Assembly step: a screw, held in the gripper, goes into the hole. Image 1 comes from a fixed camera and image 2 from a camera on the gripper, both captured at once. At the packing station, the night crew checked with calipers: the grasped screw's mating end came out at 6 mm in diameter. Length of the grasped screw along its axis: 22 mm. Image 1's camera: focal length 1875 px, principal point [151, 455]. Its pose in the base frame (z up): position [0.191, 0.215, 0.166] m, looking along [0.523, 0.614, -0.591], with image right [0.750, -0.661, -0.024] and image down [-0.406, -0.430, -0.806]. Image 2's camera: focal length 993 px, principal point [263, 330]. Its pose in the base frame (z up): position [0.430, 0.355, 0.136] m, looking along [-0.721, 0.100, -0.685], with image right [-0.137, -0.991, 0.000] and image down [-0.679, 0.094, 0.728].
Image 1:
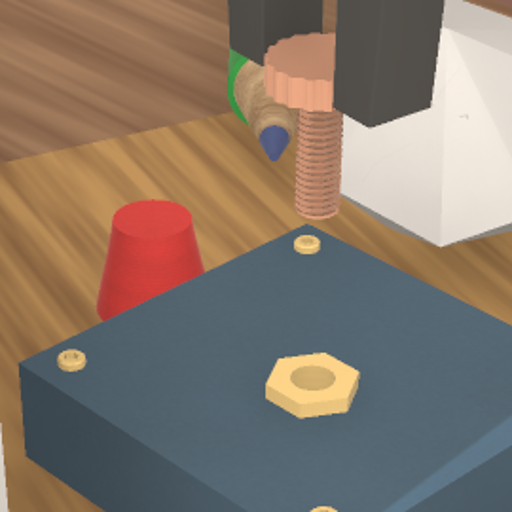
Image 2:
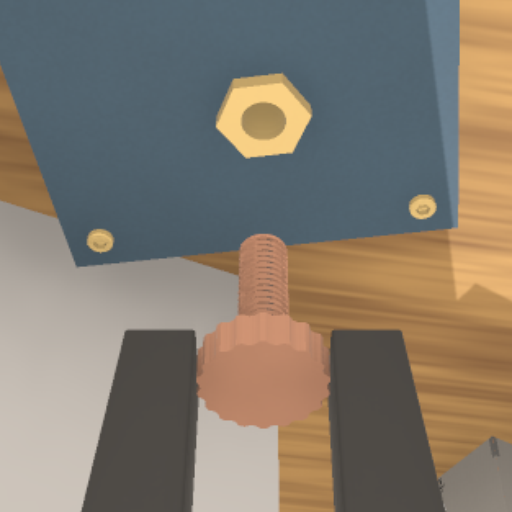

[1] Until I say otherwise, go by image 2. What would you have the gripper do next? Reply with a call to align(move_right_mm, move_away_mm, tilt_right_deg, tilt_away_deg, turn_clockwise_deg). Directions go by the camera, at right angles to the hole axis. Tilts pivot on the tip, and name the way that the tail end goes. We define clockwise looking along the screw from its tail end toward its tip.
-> align(0.0, -0.1, 0, 0, 0)
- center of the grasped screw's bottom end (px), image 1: [317, 209]
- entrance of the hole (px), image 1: [312, 377]
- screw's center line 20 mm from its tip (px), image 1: [321, 67]
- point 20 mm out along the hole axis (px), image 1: [316, 253]
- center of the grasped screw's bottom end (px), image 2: [263, 250]
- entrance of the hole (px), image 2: [263, 121]
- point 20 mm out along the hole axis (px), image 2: [263, 214]
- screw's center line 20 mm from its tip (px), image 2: [263, 375]
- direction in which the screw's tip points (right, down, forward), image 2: [0.00, -0.73, 0.69]
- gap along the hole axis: 26.7 mm
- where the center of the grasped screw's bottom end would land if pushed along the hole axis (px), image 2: [263, 122]
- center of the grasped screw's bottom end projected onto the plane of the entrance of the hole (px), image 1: [312, 378]
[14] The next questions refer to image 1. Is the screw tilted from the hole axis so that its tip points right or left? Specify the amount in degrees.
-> 0 deg
